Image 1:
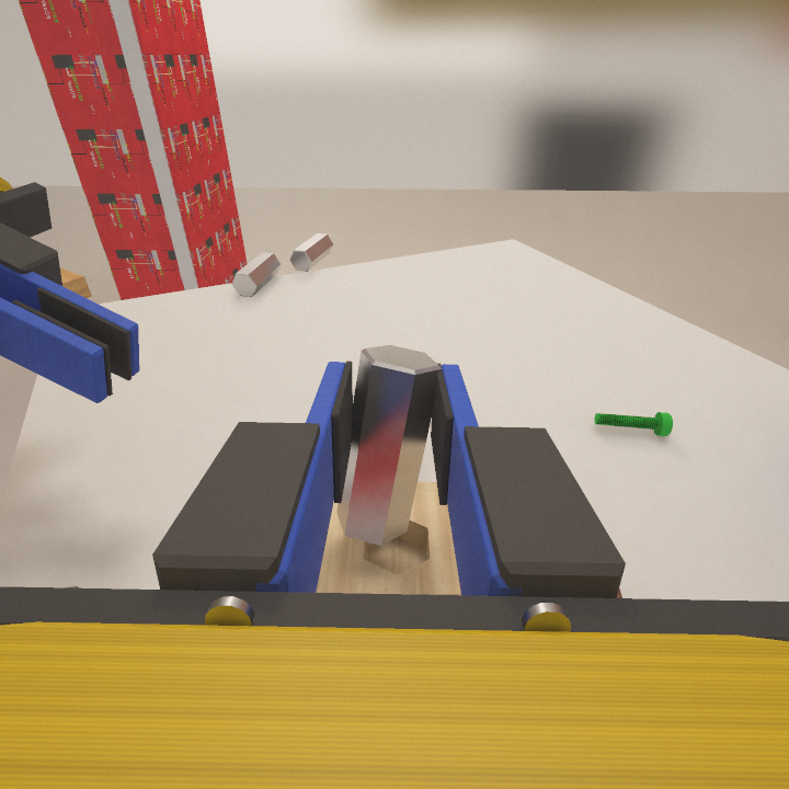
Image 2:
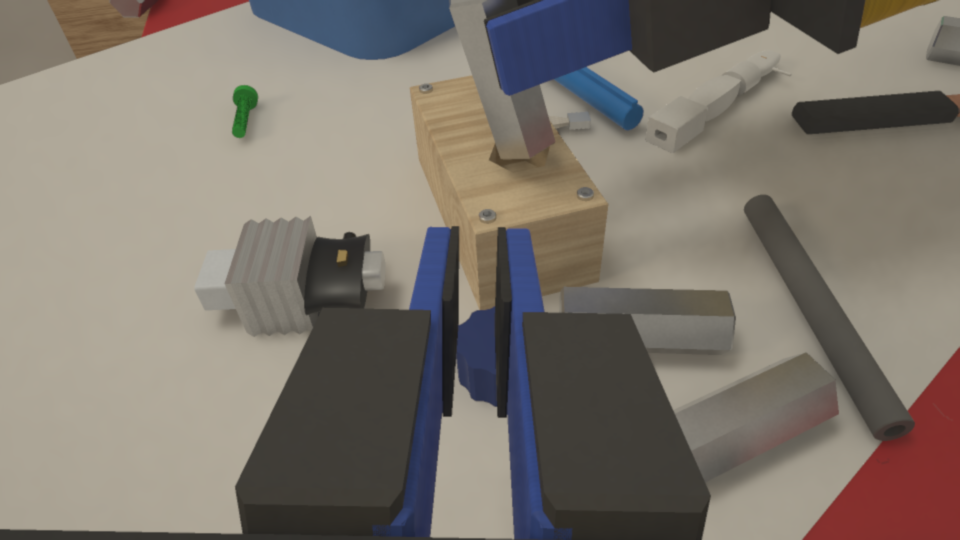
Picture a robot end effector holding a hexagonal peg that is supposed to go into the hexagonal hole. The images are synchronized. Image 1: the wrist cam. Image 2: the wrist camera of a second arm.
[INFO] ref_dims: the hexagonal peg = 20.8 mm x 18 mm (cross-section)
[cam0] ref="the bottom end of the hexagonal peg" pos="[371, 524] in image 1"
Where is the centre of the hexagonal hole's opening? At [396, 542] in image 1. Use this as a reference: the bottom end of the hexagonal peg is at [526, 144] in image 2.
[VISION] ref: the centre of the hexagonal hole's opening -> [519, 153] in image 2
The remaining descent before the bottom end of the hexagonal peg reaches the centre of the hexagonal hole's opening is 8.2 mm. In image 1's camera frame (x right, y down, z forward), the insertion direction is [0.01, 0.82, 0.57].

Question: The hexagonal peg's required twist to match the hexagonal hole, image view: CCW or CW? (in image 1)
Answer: CW

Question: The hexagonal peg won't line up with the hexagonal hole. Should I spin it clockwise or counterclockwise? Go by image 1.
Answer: Spin it 17.1° clockwise.

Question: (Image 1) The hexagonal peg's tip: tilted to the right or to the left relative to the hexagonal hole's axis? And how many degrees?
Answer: 10.4 degrees left

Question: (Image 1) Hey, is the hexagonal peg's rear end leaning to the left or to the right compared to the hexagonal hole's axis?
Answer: Right

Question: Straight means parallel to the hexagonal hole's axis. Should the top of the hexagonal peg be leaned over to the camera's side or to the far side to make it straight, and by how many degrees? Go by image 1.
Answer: To the camera's side, 12.8 degrees.

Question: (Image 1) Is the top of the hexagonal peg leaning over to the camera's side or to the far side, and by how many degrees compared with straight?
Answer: To the far side, 12.8 degrees.

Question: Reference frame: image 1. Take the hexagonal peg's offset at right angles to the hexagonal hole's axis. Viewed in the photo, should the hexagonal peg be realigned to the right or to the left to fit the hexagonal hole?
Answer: Right

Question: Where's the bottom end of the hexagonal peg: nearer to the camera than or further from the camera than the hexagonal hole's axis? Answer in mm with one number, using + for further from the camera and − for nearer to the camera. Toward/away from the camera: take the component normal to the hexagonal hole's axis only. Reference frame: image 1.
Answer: 0.3

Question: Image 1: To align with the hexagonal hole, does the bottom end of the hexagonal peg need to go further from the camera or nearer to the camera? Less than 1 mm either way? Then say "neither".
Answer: neither
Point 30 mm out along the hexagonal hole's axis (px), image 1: [396, 467]
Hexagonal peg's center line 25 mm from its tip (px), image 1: [385, 446]
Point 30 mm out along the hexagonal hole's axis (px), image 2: [519, 72]
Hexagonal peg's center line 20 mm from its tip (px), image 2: [509, 88]
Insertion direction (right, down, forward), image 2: [0.04, 0.71, 0.70]
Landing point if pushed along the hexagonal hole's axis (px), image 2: [526, 165]
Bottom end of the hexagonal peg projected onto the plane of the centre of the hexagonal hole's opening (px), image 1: [371, 542]

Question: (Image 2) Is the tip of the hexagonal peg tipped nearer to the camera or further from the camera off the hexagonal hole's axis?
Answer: Nearer

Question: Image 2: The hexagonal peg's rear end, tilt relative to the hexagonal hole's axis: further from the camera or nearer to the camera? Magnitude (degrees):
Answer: 5.2 degrees further
